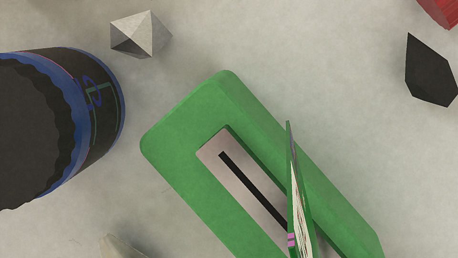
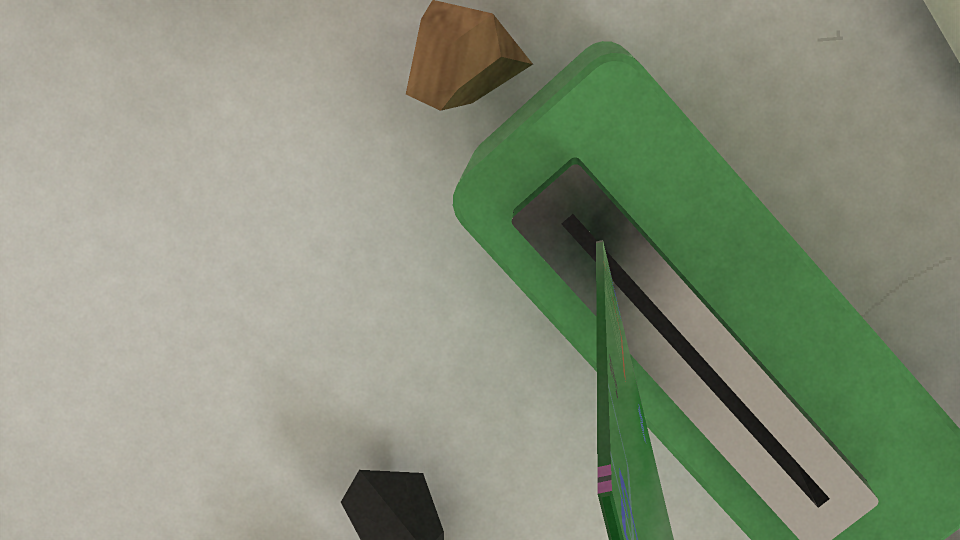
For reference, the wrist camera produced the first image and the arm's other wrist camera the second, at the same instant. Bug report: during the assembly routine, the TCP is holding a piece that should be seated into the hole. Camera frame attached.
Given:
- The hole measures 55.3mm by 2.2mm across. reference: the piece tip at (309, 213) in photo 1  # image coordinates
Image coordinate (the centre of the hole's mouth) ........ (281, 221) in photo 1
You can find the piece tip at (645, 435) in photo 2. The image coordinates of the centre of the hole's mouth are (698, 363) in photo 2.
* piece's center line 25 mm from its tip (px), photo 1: (313, 249)
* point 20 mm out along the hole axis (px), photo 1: (279, 246)
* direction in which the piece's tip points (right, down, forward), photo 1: [0.09, -0.20, 0.98]
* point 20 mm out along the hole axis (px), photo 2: (715, 412)
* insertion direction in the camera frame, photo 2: [0.06, -0.23, 0.97]
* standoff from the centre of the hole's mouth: 11.2 mm
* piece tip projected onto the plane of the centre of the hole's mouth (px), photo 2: (640, 407)
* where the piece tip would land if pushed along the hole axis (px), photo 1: (308, 201)
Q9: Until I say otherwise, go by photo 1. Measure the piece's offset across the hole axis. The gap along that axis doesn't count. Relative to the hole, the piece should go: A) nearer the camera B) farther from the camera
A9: B
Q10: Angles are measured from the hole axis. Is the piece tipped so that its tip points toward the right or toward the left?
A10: Its tip points toward the left.
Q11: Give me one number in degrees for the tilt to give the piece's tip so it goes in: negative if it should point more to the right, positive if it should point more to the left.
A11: -2°
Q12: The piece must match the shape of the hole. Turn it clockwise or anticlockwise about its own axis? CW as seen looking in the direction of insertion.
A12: anticlockwise
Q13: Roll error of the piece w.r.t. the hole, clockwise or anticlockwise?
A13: clockwise
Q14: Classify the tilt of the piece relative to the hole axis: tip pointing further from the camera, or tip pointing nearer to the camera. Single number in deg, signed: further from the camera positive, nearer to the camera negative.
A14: -1
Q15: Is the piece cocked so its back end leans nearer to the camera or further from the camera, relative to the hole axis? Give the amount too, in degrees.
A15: further, 1°
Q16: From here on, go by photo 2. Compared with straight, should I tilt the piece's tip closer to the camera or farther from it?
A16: Closer to the camera.
